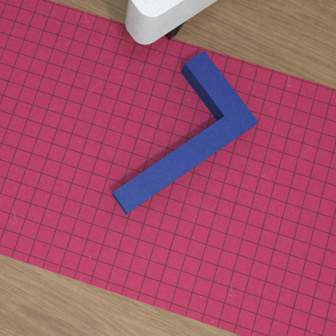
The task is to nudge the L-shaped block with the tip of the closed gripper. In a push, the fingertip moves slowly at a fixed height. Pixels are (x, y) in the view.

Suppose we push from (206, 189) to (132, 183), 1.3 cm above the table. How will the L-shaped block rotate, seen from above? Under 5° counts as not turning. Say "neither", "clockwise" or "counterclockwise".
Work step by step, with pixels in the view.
In the view, it goes mostly left.
The center of mass is at (192, 137).
The push's line passes below the center of mass.
Pushing left, below the center of mass, turns it clockwise.
Answer: clockwise
